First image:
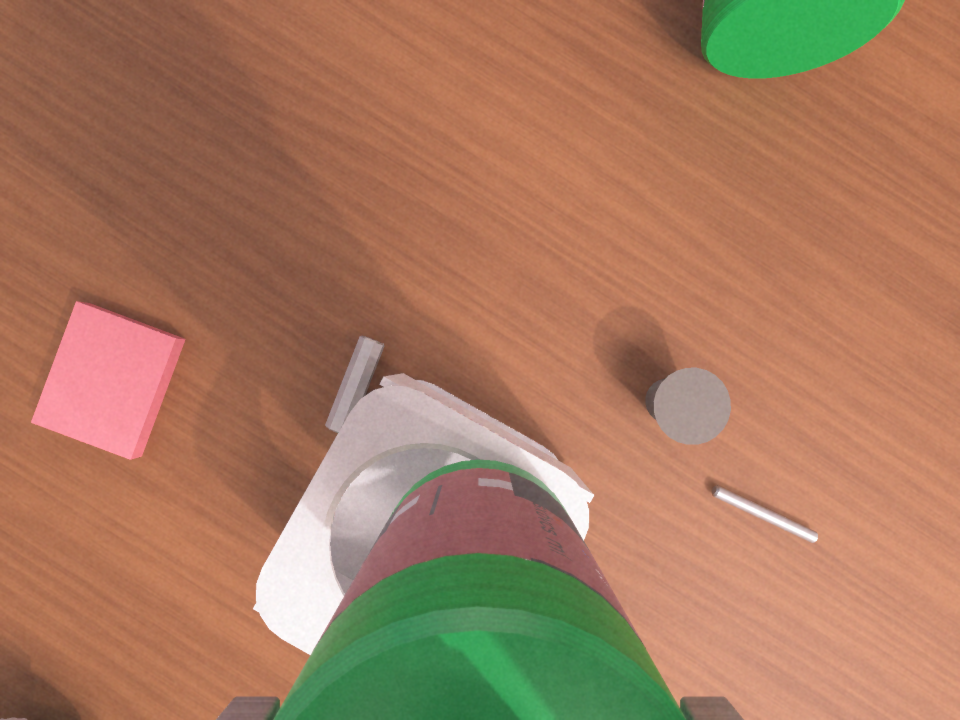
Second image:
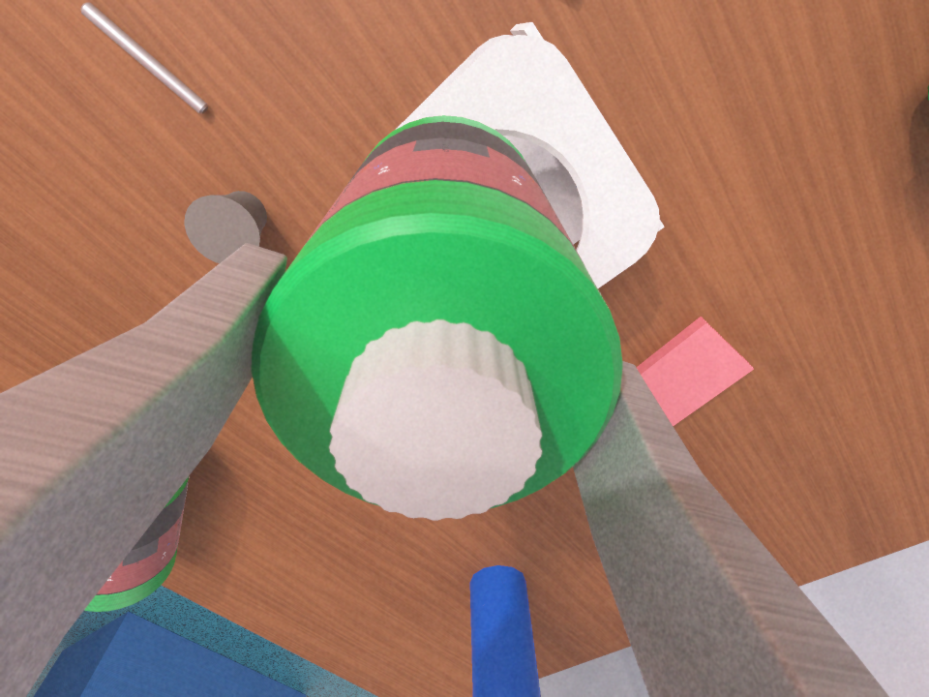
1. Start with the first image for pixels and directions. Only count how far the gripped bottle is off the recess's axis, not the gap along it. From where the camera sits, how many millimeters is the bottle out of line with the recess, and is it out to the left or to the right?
18 mm, to the right
